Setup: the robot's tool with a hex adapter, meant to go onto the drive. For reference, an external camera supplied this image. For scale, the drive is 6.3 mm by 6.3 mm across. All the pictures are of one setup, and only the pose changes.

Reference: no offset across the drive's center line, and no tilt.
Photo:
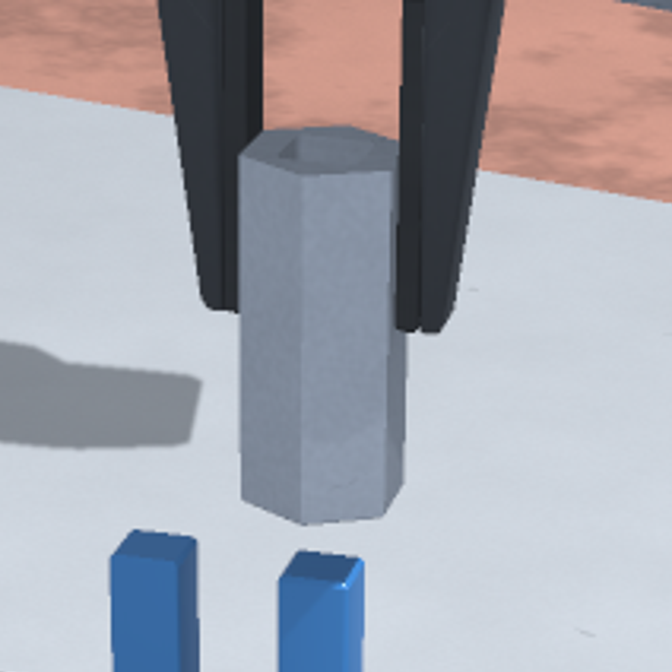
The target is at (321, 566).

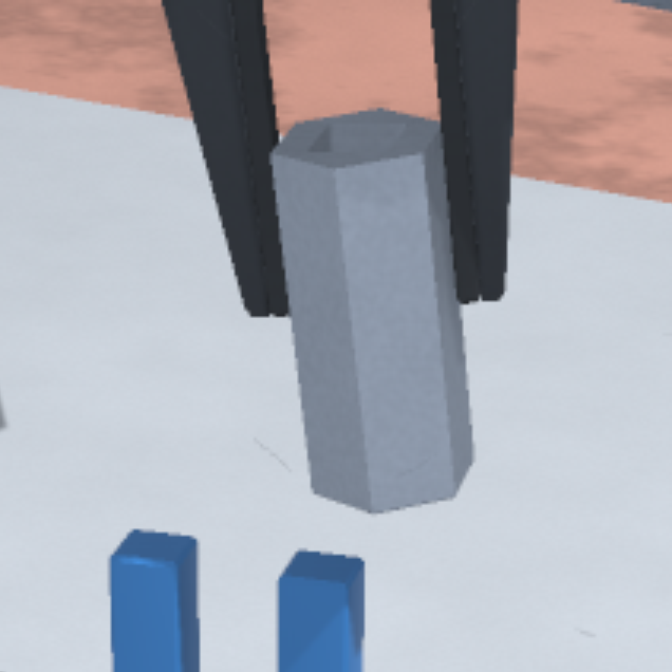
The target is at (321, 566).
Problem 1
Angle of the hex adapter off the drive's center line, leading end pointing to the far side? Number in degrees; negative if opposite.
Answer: 2
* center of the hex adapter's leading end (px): (394, 478)

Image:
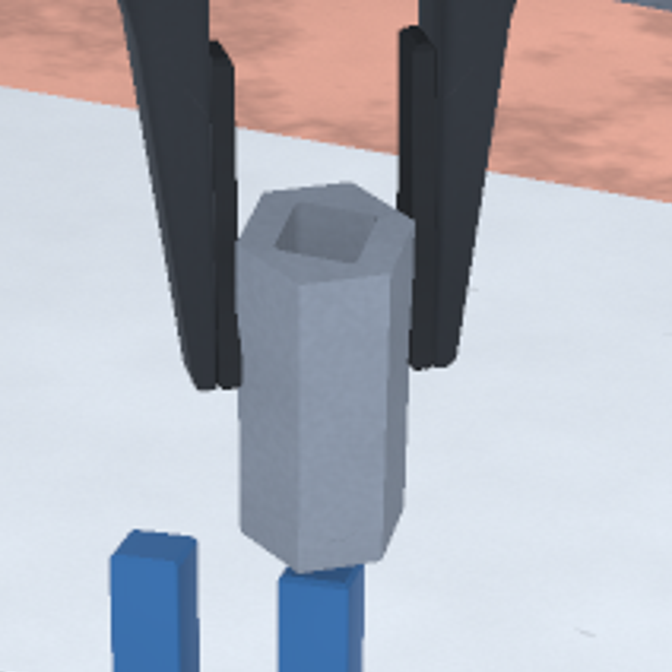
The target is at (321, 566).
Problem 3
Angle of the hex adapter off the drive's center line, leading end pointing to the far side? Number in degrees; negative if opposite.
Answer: 17
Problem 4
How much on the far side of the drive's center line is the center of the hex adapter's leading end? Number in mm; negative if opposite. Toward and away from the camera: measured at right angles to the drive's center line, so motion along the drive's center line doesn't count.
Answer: 0
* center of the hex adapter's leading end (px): (322, 522)

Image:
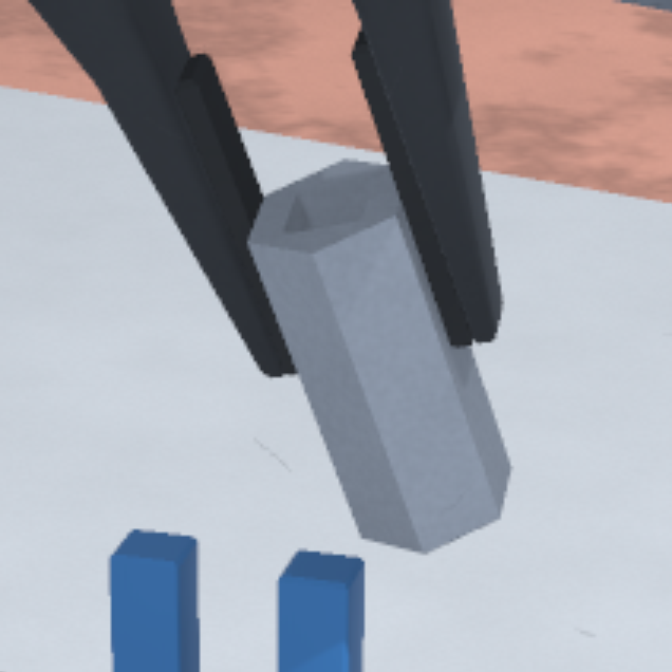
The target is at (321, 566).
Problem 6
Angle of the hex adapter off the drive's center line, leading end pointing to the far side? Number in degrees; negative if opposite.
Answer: 11
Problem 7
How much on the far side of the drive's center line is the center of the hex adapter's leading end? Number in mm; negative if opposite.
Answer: 1
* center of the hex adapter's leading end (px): (437, 505)

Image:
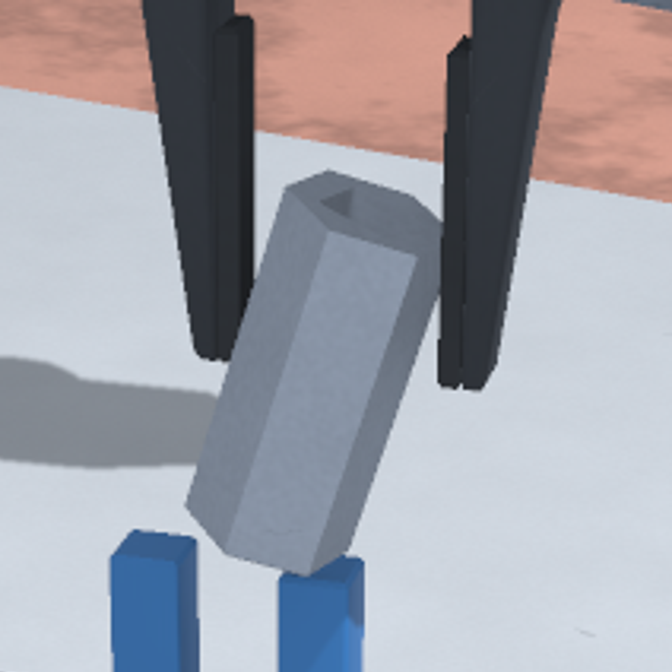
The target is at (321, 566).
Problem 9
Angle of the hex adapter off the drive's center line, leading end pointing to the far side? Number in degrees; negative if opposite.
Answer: 4
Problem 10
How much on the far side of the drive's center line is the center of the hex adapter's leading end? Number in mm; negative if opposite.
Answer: -3
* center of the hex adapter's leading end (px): (266, 531)

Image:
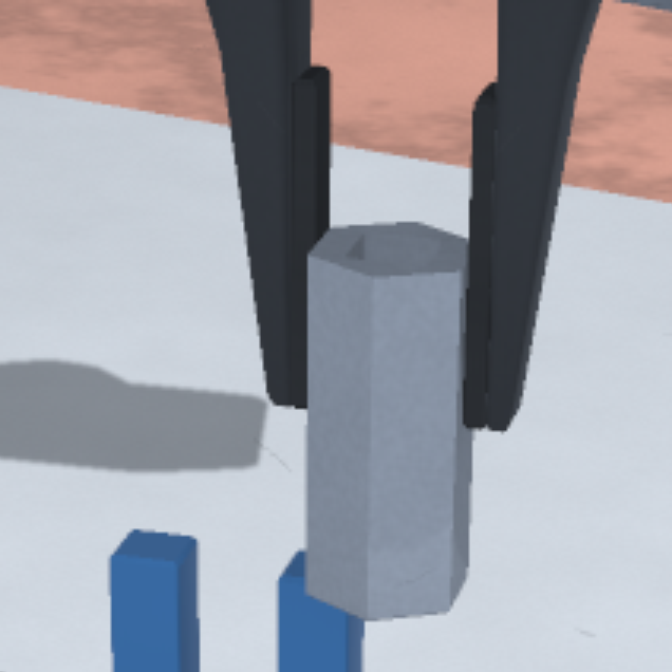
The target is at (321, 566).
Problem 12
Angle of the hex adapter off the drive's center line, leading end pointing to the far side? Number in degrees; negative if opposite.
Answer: 0
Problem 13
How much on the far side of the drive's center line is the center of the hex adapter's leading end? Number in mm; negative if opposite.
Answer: -4
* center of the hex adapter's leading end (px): (387, 587)

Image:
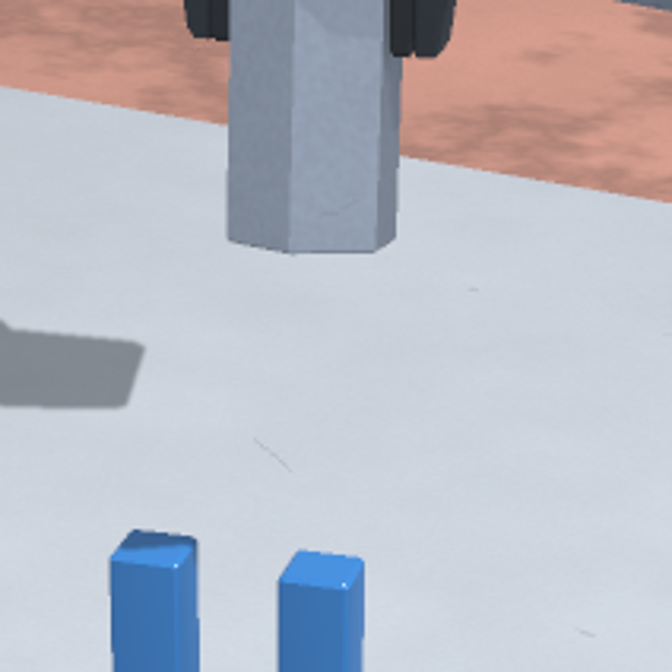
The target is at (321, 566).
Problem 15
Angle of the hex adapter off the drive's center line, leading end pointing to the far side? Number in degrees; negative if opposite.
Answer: -10
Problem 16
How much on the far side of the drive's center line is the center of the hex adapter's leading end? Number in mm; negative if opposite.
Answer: 2
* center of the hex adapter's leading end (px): (311, 241)

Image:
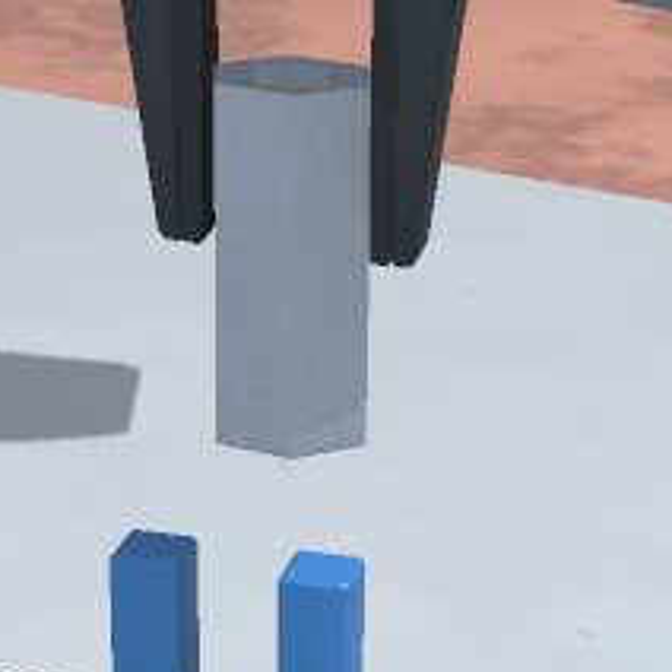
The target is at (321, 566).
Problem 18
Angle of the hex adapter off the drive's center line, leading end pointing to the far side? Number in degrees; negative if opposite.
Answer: -3
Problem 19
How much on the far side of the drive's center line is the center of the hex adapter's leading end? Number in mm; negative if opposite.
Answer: 1
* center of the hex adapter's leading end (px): (290, 431)
